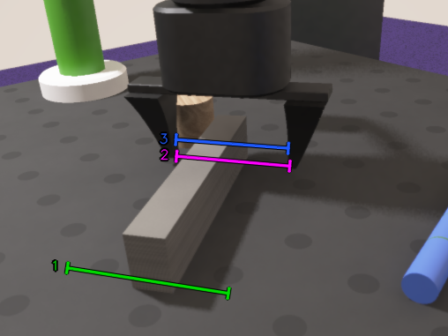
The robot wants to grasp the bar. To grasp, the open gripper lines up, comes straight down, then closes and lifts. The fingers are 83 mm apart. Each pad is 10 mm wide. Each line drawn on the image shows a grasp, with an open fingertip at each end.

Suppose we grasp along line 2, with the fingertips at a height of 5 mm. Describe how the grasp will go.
It's held firmly, and lifts cleanly.
